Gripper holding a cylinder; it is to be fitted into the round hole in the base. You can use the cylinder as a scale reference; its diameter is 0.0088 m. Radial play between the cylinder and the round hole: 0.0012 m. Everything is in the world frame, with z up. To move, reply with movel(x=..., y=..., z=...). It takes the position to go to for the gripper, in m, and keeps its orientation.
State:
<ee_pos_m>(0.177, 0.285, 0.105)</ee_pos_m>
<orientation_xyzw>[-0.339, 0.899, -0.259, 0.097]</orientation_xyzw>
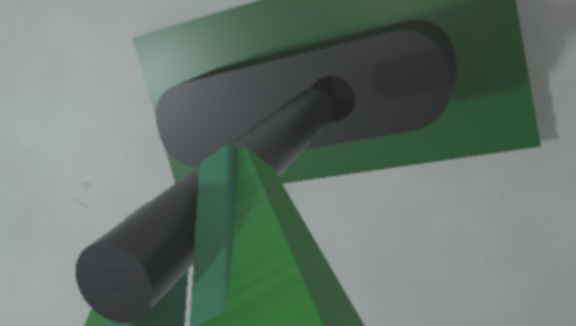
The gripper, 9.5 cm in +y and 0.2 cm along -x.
movel(x=0.175, y=0.380, z=0.105)
